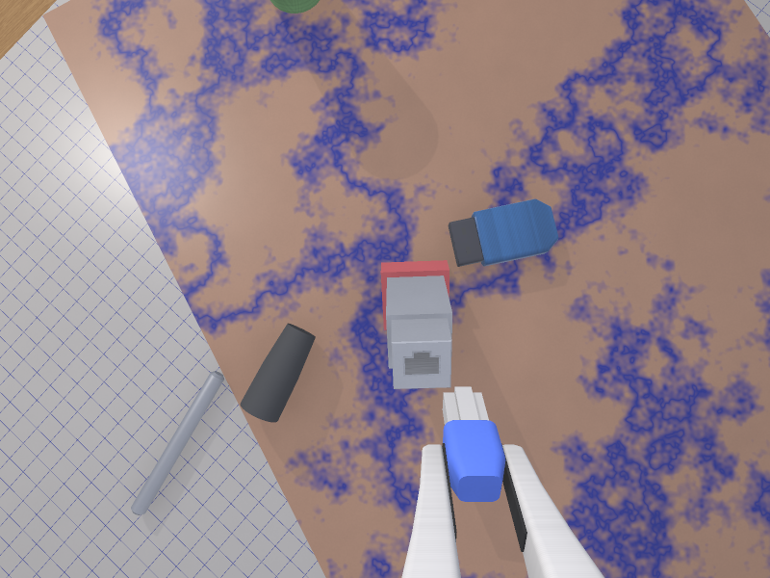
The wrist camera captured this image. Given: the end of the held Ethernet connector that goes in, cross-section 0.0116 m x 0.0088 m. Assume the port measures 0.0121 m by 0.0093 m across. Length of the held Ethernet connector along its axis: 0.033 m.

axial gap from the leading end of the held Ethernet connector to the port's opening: 23.8 mm
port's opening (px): x=421, y=366
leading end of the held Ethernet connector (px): x=461, y=400
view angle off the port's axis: 36°

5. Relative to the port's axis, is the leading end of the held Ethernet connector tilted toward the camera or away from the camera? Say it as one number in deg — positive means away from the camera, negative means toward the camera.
0
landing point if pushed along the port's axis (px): x=452, y=356

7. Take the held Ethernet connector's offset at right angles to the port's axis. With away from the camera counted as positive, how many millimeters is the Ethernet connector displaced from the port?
-2.3 mm
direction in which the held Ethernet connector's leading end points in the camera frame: [0.01, -0.44, 0.90]

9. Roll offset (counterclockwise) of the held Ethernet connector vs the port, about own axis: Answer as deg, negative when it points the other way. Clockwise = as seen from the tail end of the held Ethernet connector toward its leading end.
-2
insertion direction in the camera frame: [0.01, -0.44, 0.90]
